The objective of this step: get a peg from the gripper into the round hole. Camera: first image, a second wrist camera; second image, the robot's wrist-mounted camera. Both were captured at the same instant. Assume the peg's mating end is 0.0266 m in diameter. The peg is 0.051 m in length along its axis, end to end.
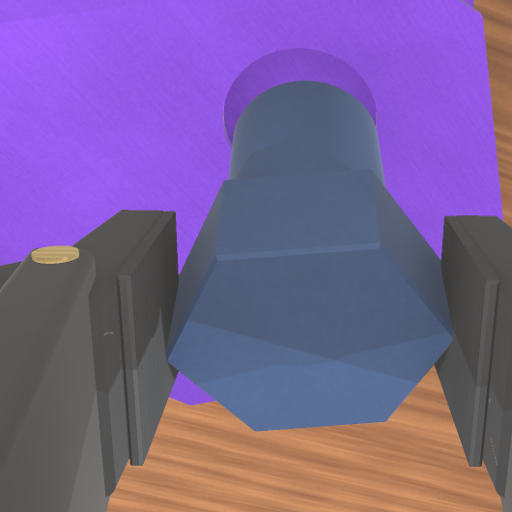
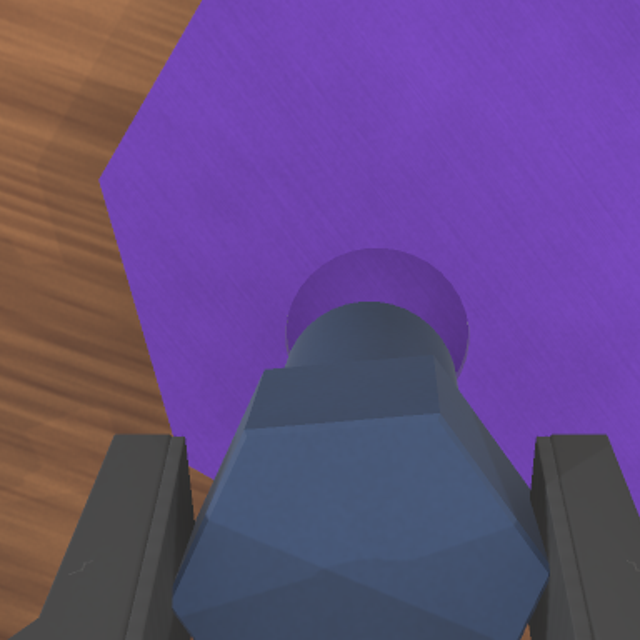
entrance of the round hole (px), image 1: (300,123)
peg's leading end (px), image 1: (305,147)
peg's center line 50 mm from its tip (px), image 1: (310,347)
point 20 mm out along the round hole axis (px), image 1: (299,174)
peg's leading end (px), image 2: (369,387)
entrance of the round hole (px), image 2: (377,337)
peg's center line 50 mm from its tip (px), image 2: (358,586)
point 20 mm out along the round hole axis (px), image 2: (376,393)
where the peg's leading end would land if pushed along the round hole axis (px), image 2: (370,348)
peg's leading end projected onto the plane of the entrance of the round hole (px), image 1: (305,113)
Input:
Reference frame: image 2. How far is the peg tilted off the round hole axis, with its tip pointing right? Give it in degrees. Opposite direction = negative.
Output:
1
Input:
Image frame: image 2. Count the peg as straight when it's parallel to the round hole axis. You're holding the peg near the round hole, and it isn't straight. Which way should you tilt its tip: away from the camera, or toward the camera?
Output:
toward
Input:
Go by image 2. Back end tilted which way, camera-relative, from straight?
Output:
Toward the camera.
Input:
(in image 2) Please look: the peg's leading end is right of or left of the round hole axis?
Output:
left
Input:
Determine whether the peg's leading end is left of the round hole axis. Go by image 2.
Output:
yes
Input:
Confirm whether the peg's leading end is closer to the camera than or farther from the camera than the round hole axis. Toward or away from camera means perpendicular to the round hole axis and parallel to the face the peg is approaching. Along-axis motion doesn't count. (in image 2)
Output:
farther
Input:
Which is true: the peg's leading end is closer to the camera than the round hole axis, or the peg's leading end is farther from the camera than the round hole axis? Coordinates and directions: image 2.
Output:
farther
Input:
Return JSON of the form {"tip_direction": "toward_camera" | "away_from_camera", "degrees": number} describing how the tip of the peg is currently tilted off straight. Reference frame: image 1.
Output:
{"tip_direction": "toward_camera", "degrees": 3}
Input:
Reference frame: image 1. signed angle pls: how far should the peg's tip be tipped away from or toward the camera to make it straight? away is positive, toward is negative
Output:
+3°
